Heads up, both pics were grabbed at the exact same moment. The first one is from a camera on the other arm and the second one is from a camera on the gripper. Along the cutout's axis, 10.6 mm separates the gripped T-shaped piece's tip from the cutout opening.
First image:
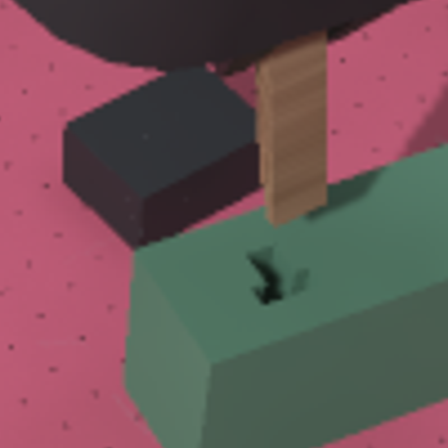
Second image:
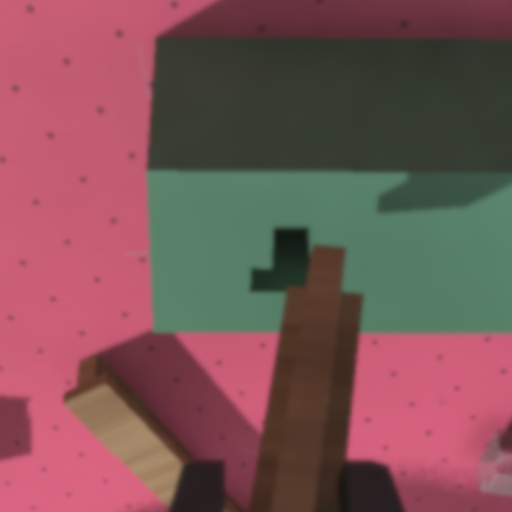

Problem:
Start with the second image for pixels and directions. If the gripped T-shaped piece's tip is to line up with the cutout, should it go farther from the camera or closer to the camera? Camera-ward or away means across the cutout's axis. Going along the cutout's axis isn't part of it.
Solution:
farther

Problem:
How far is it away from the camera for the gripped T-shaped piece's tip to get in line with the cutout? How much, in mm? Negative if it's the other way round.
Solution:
5

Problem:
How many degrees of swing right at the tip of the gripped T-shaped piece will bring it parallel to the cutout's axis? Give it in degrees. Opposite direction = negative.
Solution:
-9
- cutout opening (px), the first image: [276, 272]
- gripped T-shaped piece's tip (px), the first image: [285, 195]
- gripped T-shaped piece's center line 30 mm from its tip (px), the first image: [282, 58]
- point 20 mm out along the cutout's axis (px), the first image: [291, 182]
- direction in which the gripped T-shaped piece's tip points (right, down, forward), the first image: [0.11, 0.48, 0.87]
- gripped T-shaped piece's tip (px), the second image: [326, 277]
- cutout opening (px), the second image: [292, 260]
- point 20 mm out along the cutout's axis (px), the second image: [299, 361]
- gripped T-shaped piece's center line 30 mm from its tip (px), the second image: [302, 450]
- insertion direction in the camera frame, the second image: [0.00, -0.74, 0.68]
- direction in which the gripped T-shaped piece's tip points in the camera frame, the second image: [0.15, -0.73, 0.67]
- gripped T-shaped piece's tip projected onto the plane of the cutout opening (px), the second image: [321, 226]
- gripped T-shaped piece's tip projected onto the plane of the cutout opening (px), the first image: [278, 242]

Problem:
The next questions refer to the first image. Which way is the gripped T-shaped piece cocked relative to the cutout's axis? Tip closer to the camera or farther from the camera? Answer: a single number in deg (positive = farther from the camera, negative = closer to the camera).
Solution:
5

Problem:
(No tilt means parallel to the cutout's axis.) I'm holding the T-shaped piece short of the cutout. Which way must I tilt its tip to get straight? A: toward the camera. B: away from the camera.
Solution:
A
